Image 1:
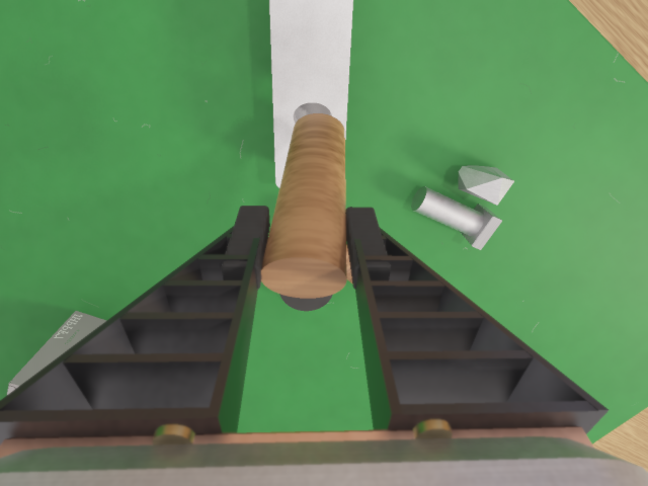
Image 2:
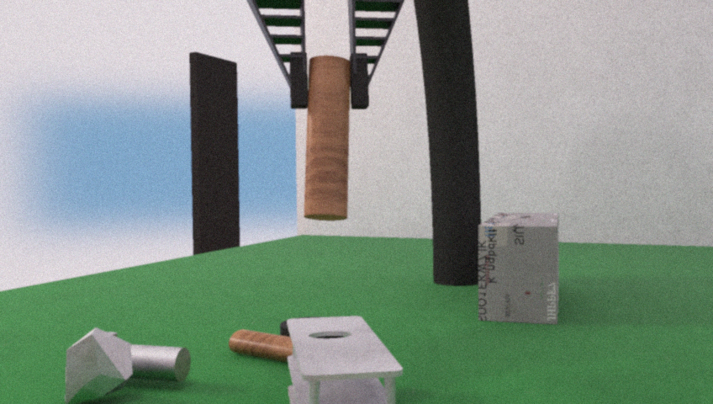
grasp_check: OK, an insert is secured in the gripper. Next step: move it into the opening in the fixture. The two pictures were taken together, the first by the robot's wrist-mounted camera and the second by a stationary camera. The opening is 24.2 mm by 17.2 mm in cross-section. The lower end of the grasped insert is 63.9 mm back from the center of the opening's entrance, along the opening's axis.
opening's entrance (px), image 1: (312, 117)
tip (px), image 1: (319, 131)
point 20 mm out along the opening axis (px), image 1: (313, 122)
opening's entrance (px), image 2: (330, 334)
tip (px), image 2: (325, 217)
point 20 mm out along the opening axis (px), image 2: (330, 298)
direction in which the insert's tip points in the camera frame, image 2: [-0.01, 0.97, -0.23]
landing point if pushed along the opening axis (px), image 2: (327, 336)
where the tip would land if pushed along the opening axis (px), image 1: (316, 112)
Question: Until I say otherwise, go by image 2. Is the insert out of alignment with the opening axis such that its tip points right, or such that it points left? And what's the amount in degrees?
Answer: left, 2°
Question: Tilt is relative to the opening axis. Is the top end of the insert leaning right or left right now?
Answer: Right
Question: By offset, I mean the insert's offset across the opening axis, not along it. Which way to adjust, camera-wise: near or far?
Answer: Far.
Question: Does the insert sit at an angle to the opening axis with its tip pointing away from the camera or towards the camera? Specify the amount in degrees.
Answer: towards, 16°
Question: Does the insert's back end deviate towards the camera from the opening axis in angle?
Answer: no
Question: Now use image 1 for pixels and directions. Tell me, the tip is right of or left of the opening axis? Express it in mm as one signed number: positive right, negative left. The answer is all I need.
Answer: 2.4
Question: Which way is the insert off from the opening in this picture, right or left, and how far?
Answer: Right, 2.4 mm
